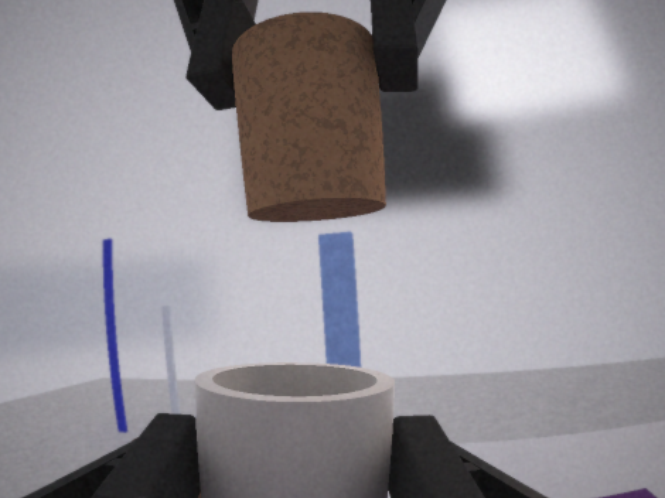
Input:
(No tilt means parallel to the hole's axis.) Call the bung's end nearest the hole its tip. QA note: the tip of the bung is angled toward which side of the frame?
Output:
Right

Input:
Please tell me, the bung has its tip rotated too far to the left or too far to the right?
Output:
Too far to the right.

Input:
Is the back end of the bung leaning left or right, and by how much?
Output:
Left, 5°

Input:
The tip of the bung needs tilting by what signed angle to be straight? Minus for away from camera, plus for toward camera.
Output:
+4°

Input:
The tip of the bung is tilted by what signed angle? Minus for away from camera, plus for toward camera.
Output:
-4°

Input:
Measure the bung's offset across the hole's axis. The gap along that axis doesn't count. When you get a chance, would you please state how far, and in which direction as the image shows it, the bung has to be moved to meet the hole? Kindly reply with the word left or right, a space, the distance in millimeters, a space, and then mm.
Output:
left 3.7 mm

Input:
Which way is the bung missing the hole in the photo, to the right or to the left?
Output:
It's missing it to the right.

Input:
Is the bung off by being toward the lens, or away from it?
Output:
Away from the lens, 6.7 mm.

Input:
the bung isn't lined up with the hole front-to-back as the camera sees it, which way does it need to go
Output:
forward, toward the camera
